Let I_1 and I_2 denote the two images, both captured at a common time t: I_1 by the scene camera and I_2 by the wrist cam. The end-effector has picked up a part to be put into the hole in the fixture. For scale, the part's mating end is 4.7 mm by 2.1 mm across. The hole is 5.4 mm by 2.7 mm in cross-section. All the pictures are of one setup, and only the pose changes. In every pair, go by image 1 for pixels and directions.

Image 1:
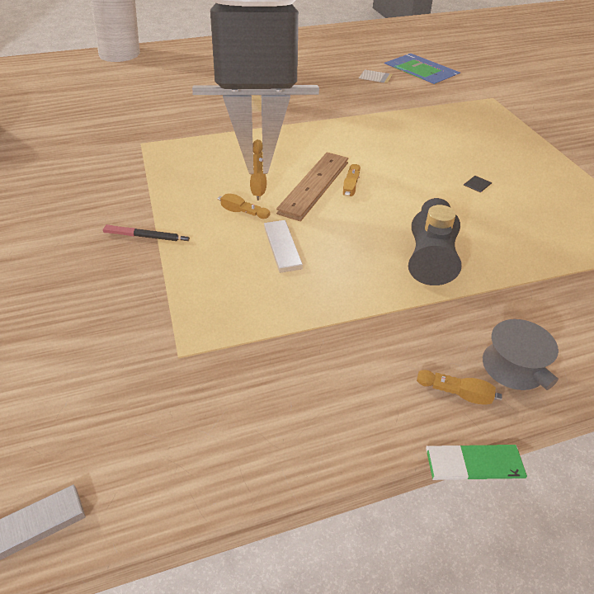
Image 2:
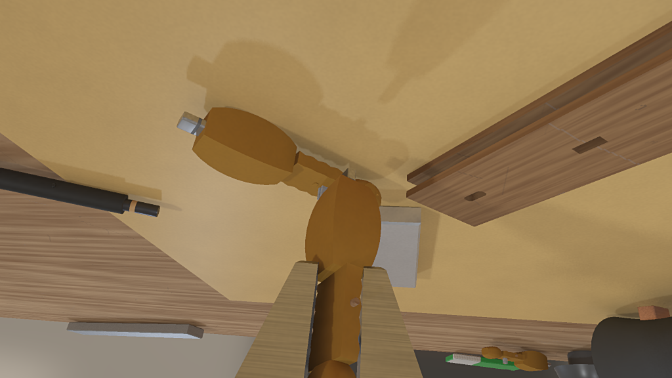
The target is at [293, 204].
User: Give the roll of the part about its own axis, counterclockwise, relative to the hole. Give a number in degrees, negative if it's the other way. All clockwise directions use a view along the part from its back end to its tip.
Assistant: 2.0
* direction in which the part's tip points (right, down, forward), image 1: [-0.02, 0.83, 0.56]

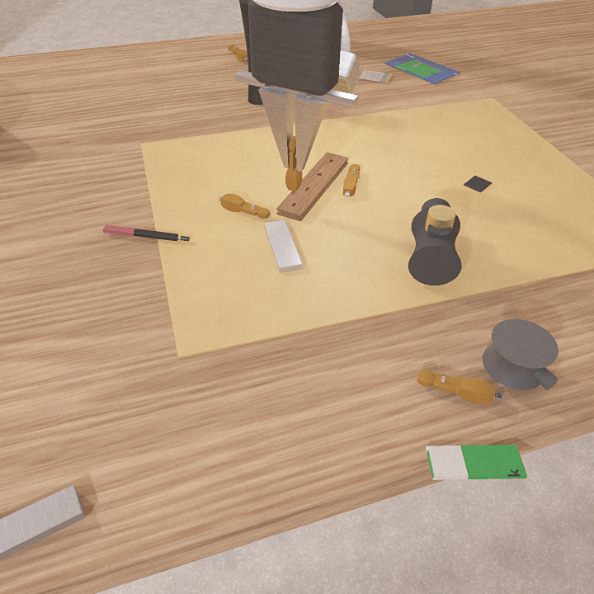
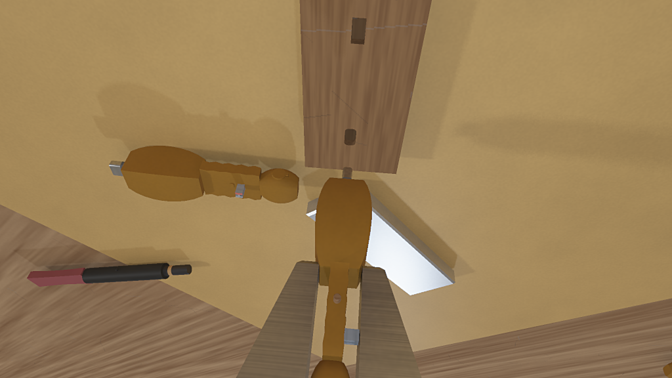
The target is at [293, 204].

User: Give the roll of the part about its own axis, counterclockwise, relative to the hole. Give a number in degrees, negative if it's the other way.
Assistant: 0.0
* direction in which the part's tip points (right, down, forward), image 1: [-0.01, 0.71, 0.71]

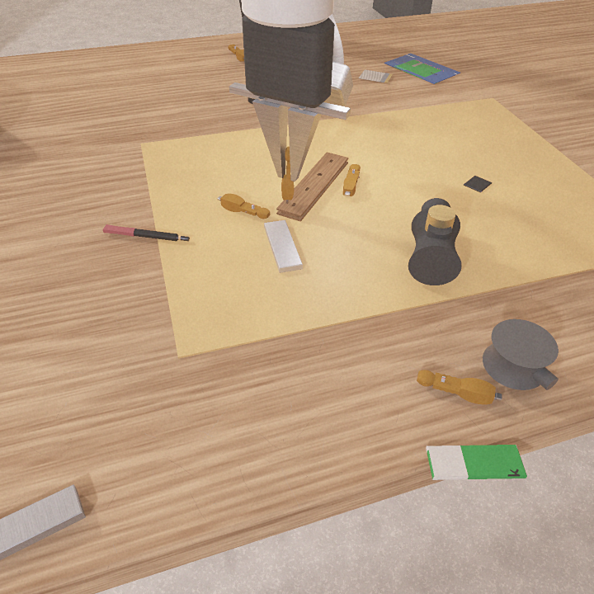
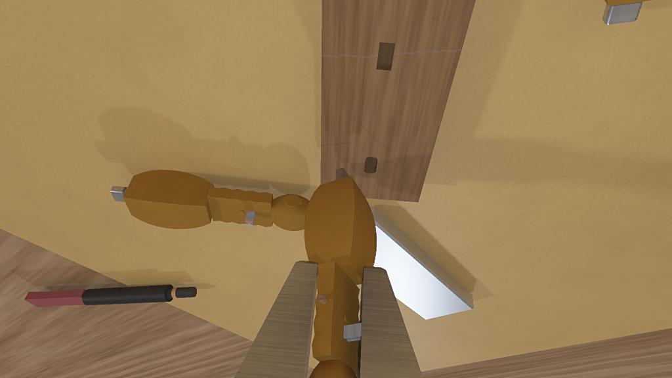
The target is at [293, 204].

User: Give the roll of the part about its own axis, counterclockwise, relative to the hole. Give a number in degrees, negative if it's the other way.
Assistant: 27.8
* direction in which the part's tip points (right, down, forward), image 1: [-0.05, 0.70, 0.71]
